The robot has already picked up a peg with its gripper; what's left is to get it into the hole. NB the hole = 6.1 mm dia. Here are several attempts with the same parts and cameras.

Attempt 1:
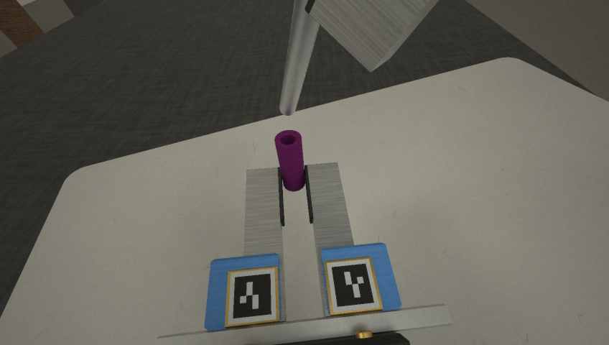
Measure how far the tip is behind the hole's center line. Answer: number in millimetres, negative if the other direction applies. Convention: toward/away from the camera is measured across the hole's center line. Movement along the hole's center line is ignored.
1.3

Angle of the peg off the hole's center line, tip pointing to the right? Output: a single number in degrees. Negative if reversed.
-9
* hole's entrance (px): x=288, y=138
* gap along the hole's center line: 12.8 mm

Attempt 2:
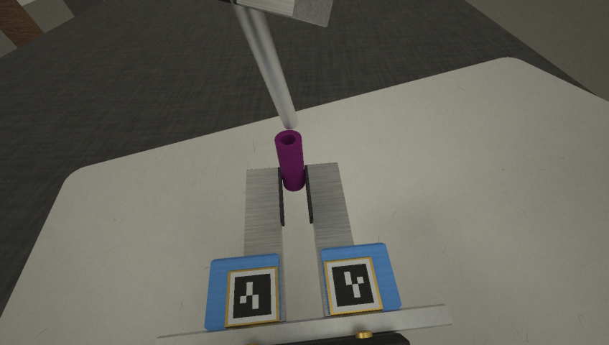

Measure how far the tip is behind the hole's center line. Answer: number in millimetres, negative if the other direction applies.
0.5

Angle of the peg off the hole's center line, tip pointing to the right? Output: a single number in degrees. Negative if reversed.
8
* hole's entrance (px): x=288, y=138
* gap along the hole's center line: 6.6 mm

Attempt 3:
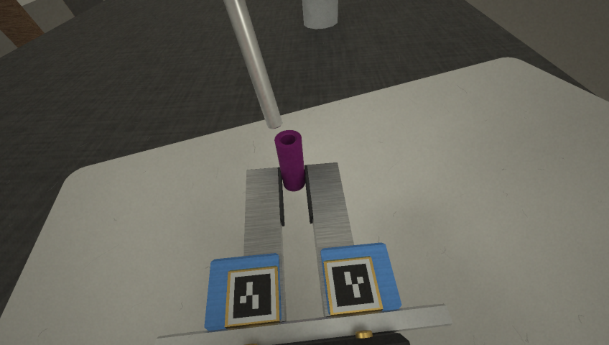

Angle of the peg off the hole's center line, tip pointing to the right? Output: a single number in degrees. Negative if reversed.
8
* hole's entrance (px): x=288, y=138
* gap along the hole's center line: 6.6 mm
